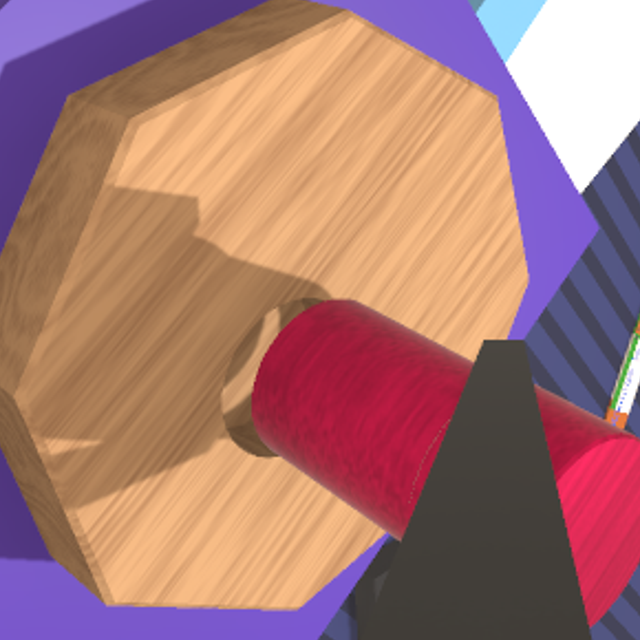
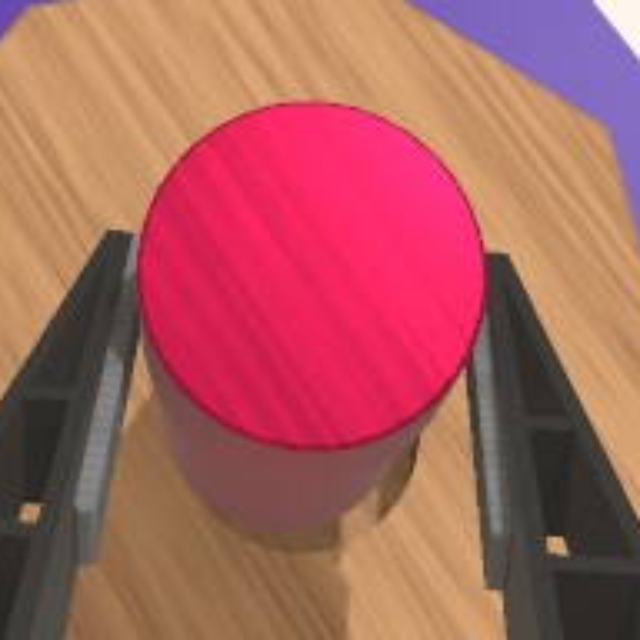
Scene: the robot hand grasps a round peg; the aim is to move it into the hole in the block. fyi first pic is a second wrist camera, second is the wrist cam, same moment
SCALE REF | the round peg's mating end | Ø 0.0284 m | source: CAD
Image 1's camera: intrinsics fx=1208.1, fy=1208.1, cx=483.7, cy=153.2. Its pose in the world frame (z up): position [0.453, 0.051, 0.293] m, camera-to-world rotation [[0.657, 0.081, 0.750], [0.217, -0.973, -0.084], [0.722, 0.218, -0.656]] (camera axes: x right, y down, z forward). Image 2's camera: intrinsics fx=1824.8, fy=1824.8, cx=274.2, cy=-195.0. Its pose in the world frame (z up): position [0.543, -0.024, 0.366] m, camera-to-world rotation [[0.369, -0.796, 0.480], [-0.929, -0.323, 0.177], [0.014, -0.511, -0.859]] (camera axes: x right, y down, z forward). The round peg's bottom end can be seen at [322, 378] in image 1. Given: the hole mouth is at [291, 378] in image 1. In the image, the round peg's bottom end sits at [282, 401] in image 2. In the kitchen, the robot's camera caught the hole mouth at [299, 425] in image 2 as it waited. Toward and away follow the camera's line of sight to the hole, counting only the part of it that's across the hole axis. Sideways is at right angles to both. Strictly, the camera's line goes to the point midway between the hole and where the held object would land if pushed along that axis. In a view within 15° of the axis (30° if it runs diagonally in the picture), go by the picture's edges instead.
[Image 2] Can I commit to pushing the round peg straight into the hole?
No. Shift the round peg 2 mm right and 1 mm down in the image. Then slide it straight in.

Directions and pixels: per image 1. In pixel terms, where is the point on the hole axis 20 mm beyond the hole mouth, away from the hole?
[368, 420]

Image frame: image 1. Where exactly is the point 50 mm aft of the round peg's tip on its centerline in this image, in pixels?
[539, 511]

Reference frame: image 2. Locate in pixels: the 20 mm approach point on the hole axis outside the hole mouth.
[304, 385]

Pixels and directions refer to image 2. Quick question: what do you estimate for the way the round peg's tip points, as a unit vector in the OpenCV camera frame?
[-0.04, 0.48, 0.87]

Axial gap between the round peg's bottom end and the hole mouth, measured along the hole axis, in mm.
7 mm

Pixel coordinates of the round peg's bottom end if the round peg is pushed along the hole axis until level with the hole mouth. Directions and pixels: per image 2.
[281, 415]

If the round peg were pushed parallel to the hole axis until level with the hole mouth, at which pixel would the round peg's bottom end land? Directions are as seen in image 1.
[295, 364]
